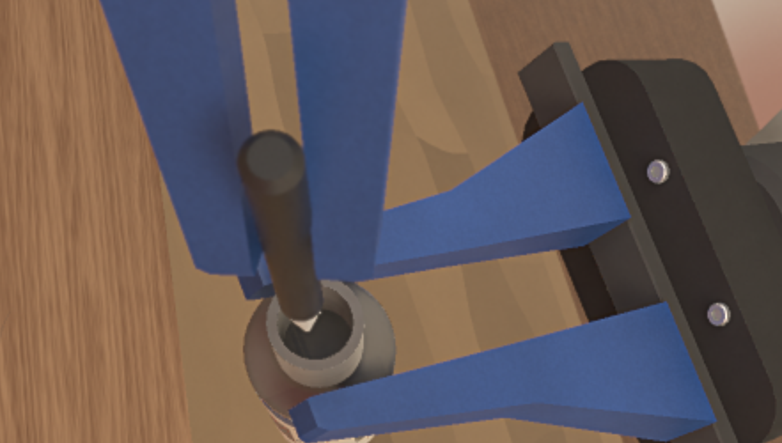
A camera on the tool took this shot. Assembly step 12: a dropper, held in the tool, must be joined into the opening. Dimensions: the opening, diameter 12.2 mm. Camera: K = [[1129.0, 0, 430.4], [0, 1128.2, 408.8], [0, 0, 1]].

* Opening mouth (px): (315, 322)
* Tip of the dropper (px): (307, 327)
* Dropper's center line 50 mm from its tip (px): (286, 233)
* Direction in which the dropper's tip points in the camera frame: [-0.06, 0.13, 0.99]
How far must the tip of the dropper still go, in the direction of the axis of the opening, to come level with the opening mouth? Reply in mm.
Unclear when looking along the axis: probably 0 to 14 mm. A side view would settle it.
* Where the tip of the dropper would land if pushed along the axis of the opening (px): (309, 338)
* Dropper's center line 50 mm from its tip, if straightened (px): (287, 234)
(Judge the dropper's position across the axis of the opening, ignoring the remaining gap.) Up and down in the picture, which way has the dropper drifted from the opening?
Down
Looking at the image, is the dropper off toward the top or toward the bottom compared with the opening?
It's off toward the bottom of the image.
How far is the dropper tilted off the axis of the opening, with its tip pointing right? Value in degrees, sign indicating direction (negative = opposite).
0
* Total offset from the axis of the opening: 2.7 mm
